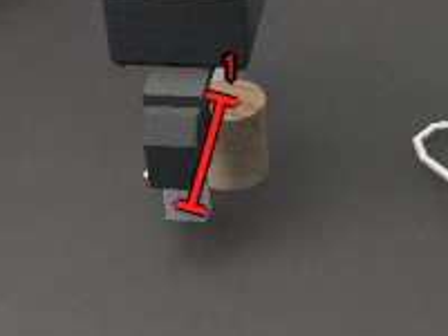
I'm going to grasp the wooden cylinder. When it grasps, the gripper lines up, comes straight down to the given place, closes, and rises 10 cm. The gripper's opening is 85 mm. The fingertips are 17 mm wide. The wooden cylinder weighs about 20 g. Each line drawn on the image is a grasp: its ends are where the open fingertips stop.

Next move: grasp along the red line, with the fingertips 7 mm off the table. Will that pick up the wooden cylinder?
Yes.
